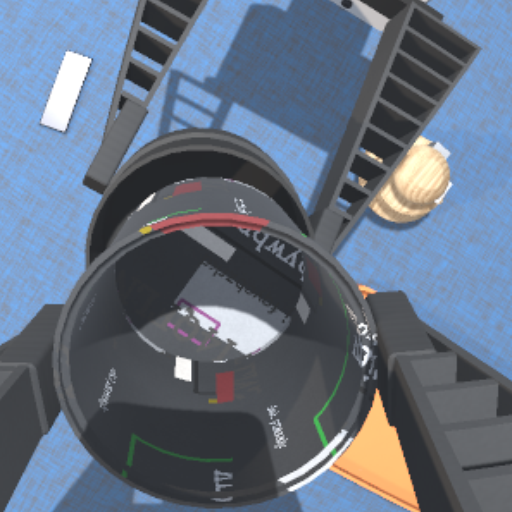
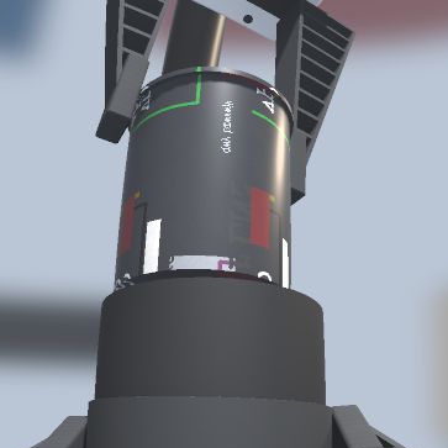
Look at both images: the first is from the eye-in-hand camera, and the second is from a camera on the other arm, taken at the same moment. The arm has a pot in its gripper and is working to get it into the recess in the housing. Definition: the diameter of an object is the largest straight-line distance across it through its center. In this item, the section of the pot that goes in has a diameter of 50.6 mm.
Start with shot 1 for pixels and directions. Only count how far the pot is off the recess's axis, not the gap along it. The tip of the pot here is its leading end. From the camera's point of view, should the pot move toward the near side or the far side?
Toward the near side.

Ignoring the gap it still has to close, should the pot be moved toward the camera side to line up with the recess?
Yes
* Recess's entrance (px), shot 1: (200, 261)
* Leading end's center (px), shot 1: (209, 274)
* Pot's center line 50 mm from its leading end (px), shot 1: (215, 346)
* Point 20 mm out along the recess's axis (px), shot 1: (200, 283)
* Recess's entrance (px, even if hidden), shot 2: (212, 316)
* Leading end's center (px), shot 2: (202, 301)
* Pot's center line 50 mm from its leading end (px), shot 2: (208, 155)
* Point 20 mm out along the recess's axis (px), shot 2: (214, 250)
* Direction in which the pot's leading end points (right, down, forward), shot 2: [0.00, 0.96, -0.29]
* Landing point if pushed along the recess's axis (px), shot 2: (201, 317)
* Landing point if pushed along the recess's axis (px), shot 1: (209, 269)

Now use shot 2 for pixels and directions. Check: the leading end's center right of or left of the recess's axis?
Left
